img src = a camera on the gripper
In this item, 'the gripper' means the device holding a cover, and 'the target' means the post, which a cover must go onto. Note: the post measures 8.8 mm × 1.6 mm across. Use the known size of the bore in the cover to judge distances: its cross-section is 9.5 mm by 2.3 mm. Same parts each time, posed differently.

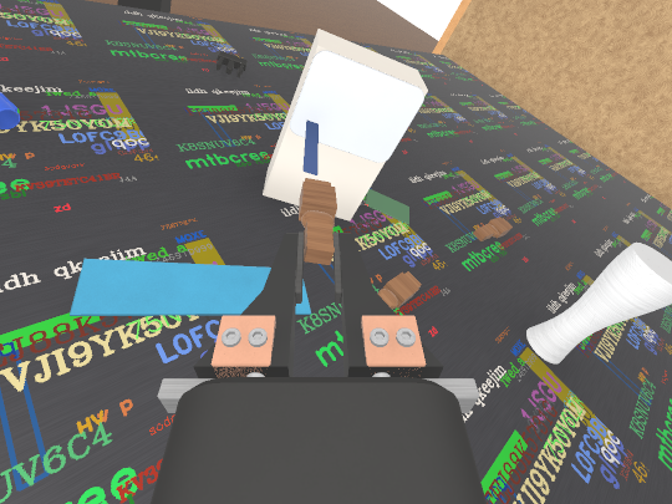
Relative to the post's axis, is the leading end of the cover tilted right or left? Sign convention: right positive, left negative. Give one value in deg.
-1.3
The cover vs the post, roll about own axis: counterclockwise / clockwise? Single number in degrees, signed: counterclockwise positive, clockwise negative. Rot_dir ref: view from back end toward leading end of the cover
+8.9
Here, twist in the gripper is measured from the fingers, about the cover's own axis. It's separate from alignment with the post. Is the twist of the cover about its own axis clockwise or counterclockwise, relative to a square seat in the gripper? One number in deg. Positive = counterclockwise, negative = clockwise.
-12.2
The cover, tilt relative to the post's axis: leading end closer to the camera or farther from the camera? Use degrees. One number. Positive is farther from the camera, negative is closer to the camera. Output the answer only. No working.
+7.5
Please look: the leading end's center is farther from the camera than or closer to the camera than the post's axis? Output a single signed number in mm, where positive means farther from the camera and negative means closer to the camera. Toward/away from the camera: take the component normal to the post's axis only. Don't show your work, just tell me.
+1.5

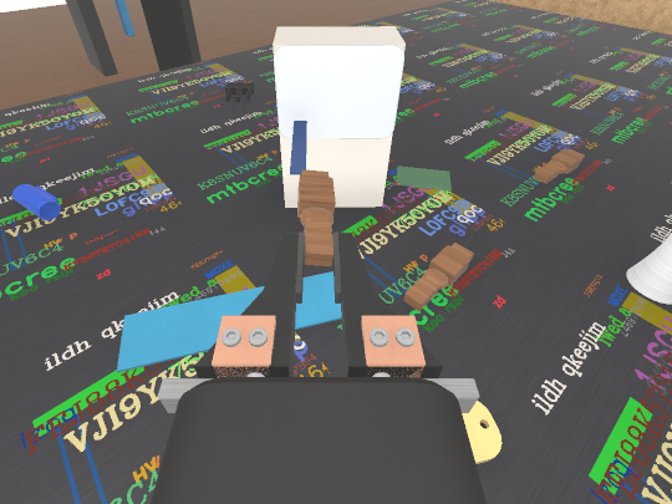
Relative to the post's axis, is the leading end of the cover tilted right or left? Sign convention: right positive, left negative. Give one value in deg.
-1.6
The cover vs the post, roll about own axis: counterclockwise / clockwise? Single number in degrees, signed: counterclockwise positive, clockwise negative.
-7.6
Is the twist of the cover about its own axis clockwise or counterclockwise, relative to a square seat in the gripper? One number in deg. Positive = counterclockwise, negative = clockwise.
-7.6
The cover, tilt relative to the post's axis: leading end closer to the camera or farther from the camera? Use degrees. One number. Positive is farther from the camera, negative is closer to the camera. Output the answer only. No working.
-0.1
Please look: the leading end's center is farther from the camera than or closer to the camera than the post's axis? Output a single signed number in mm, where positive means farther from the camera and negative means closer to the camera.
+0.7

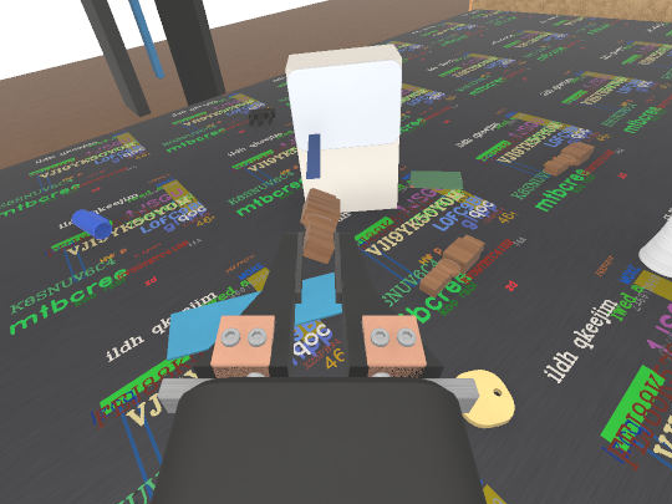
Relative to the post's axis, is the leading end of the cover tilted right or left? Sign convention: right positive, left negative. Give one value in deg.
+1.9
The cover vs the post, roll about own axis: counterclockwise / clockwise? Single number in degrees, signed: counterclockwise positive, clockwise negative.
-25.9
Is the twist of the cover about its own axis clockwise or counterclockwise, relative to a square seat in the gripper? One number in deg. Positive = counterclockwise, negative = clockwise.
-20.4
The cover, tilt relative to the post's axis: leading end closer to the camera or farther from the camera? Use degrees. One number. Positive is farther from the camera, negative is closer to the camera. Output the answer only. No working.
+12.6
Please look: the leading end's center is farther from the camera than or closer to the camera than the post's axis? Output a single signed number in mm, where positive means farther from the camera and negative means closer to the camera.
-2.4

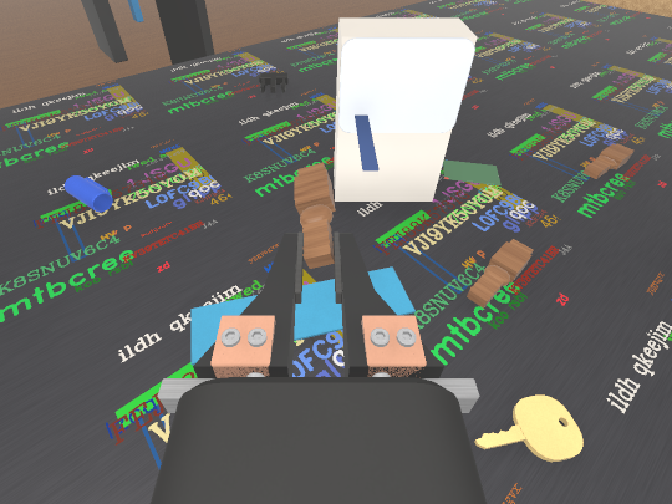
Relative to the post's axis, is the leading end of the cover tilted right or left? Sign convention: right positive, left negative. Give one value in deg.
-3.3
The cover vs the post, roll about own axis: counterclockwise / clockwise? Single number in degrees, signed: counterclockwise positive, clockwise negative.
+16.9
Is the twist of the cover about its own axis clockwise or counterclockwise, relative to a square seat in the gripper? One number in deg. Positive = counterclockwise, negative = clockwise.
+16.8
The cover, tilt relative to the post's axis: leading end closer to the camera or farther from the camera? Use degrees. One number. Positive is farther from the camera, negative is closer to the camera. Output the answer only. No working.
-3.2
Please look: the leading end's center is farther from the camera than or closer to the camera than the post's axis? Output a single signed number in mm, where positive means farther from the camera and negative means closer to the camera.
-3.3

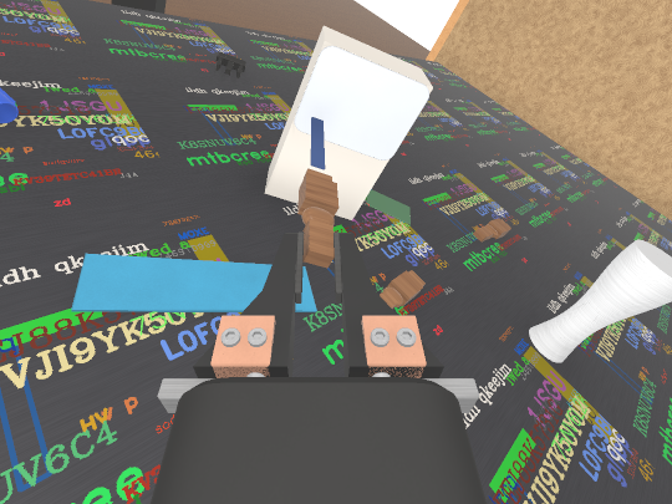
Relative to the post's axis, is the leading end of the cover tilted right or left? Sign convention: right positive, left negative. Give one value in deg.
-0.1
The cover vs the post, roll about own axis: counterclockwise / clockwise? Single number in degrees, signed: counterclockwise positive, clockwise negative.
0.0
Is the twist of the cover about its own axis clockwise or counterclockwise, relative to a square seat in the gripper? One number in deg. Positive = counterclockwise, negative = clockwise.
-22.1
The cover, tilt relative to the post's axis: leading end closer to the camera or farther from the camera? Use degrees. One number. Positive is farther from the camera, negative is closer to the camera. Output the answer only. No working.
0.0
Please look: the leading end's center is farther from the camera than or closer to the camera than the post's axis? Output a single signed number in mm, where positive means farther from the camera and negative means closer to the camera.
+0.1

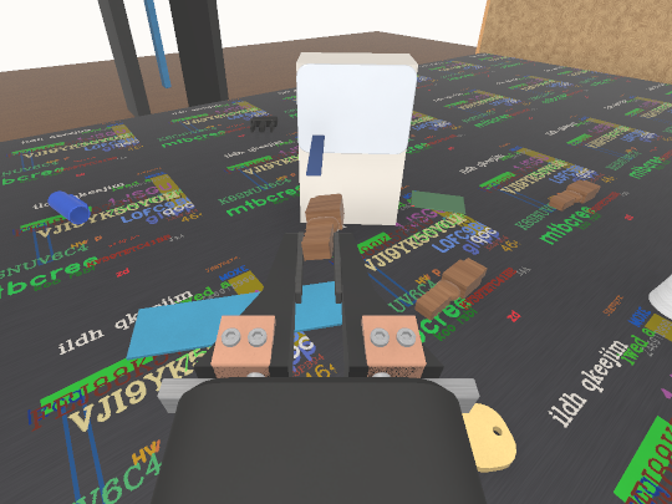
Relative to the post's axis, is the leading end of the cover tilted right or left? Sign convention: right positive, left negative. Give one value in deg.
+4.5
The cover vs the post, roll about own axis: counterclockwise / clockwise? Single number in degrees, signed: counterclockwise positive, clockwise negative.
+9.4
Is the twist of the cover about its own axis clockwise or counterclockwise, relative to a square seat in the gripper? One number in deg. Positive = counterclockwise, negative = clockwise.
+8.4
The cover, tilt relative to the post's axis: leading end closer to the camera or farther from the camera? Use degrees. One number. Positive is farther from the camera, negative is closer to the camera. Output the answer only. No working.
+10.3
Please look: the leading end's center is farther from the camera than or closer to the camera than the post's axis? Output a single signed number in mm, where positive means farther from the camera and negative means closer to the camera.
+9.8

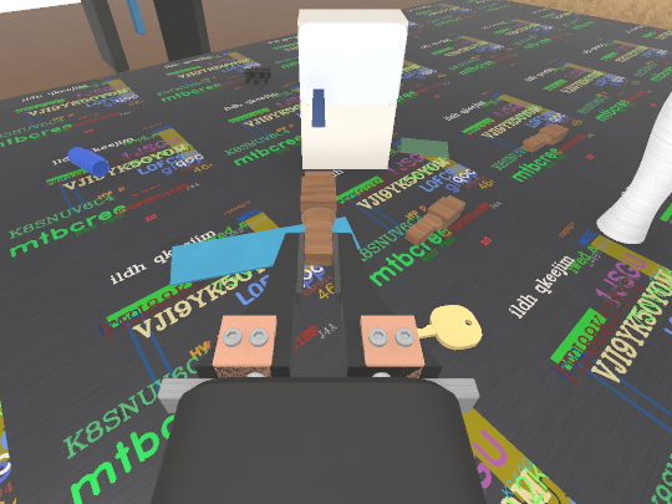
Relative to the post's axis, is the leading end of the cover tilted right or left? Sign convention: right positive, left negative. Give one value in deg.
0.0
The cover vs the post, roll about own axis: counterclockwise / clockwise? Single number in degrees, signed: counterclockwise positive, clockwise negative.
0.0
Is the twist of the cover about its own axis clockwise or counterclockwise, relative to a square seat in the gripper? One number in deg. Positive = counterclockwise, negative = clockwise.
0.0
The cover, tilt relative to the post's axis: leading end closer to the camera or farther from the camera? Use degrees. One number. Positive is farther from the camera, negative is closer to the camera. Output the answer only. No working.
0.0
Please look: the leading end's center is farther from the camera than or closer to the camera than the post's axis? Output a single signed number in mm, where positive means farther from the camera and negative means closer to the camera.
0.0

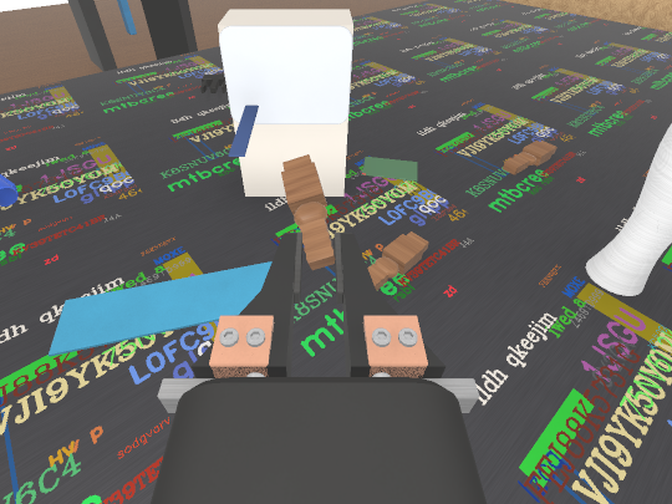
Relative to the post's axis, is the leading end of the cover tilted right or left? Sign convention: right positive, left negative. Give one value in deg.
-15.0
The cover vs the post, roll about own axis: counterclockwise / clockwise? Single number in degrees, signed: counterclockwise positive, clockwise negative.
+13.9
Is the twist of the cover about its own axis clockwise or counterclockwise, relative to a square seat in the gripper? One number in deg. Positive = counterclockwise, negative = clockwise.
+12.6
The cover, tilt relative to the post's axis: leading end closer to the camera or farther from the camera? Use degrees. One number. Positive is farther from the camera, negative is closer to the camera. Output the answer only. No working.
-9.3
